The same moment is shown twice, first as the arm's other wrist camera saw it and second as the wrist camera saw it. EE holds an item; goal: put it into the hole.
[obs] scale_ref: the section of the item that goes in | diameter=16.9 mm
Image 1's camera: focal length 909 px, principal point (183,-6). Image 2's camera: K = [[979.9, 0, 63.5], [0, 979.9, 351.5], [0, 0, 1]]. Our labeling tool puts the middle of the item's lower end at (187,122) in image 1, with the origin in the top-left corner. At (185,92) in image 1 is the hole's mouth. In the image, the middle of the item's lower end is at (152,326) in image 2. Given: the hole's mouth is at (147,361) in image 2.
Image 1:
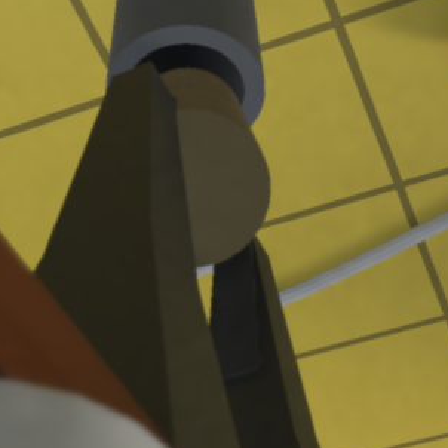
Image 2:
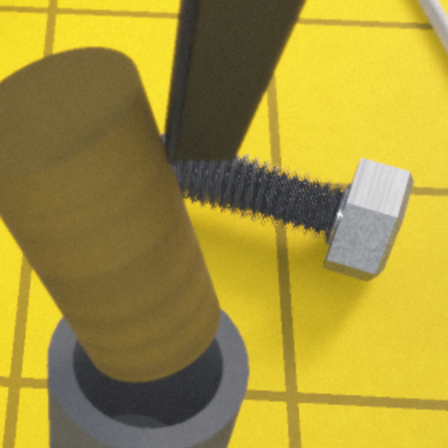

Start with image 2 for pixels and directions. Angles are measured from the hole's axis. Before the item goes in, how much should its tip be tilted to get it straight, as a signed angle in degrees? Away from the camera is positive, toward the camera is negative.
+7°
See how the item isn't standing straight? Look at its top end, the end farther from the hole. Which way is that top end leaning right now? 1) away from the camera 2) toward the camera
1
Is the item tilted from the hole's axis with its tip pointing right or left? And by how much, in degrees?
right, 24°
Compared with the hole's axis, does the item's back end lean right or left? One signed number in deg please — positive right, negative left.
-24
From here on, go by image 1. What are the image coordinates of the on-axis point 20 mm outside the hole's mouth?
(185,183)
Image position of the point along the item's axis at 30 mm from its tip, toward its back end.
(189,186)
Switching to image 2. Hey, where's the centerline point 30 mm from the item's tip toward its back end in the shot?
(50,116)
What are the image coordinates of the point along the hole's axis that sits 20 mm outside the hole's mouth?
(162,260)
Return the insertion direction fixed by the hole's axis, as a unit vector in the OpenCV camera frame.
[0.00, 0.52, 0.86]
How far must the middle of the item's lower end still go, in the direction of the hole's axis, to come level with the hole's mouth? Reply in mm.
7 mm
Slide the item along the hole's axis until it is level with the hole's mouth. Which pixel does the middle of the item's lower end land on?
(147,358)
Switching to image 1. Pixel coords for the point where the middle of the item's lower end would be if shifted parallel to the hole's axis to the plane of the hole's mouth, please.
(187,92)
